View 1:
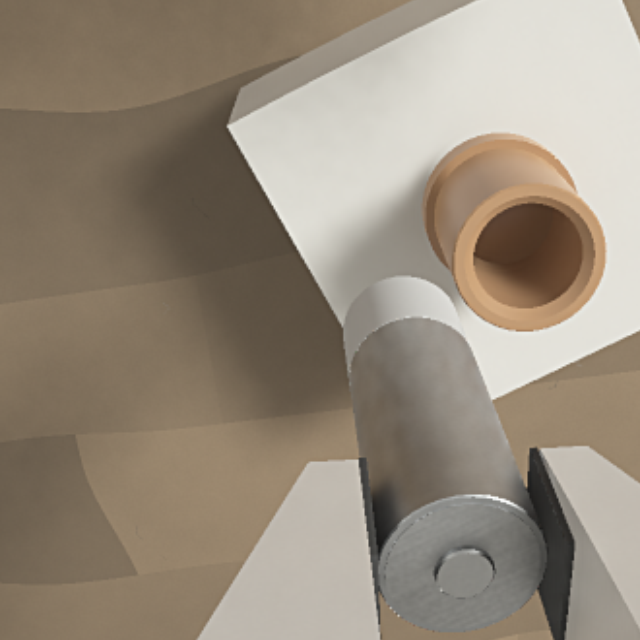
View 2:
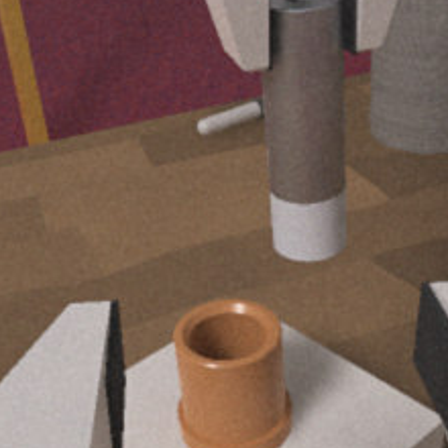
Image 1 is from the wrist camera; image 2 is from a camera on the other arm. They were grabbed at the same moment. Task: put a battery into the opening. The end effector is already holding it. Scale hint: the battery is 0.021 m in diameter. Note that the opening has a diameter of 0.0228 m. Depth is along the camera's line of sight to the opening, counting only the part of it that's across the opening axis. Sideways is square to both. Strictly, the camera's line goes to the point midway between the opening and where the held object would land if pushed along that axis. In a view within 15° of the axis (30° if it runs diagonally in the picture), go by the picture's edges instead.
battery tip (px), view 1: [401, 329]
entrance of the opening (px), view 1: [530, 260]
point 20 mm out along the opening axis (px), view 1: [553, 297]
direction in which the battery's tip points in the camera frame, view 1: [-0.10, -0.48, 0.87]
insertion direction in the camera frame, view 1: [-0.08, -0.48, 0.87]
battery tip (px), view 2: [309, 242]
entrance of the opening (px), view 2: [227, 330]
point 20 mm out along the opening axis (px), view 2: [222, 274]
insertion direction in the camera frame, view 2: [0.07, 0.83, 0.55]
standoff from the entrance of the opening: 21 mm
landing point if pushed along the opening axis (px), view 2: [311, 300]
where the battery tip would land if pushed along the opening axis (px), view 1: [391, 287]

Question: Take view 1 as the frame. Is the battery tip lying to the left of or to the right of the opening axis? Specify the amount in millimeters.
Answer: left, 28 mm

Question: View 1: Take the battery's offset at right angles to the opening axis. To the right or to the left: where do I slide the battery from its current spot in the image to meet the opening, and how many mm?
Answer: To the right, 28 mm

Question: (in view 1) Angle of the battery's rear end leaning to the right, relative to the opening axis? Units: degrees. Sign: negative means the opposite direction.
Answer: 1

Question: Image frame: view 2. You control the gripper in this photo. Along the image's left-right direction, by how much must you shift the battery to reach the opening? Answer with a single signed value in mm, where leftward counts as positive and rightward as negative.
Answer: +25 mm

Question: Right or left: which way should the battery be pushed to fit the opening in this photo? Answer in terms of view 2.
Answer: It should be pushed to the left.
